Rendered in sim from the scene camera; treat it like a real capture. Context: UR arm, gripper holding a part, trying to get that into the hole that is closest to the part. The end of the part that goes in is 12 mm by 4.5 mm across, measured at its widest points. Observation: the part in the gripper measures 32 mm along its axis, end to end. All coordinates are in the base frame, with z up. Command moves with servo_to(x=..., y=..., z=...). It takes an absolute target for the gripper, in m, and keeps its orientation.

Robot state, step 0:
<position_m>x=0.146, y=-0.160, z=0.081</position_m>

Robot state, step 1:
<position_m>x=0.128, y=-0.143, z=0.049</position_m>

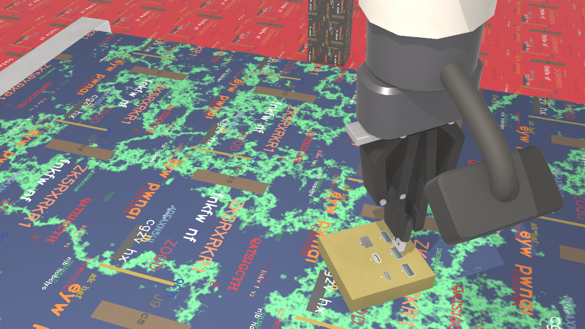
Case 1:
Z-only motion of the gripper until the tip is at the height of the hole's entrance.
servo_to(x=0.128, y=-0.143, z=0.040)

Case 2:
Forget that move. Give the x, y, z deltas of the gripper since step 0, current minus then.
x=-0.018, y=0.017, z=-0.032
